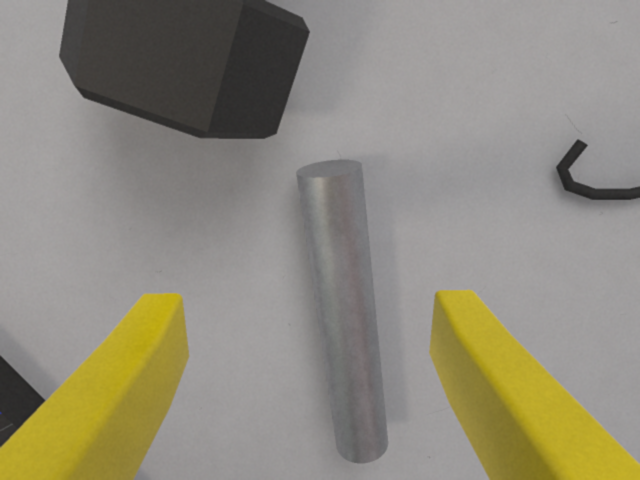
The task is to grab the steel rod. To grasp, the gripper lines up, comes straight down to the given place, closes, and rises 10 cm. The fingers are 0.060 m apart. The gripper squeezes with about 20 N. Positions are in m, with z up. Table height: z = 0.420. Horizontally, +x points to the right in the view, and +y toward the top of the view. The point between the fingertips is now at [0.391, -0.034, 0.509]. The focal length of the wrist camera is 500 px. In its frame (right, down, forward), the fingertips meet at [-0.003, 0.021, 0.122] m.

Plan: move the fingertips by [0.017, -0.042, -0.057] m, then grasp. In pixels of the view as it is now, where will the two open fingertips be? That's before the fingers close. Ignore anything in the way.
[276, 341] and [432, 339]

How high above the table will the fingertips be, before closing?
0.031 m

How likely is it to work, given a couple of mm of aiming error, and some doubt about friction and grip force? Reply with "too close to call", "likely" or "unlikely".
unlikely

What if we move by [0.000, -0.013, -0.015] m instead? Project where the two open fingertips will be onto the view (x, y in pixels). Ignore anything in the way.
[202, 338] and [415, 335]

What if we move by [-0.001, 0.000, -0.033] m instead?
[208, 268] and [404, 266]

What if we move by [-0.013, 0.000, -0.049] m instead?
[180, 249] and [360, 247]

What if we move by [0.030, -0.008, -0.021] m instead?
[308, 308] and [513, 306]

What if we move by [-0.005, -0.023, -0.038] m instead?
[203, 325] and [384, 323]

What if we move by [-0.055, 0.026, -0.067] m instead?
[63, 161] and [237, 160]

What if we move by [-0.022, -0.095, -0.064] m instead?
[190, 436] and [329, 434]
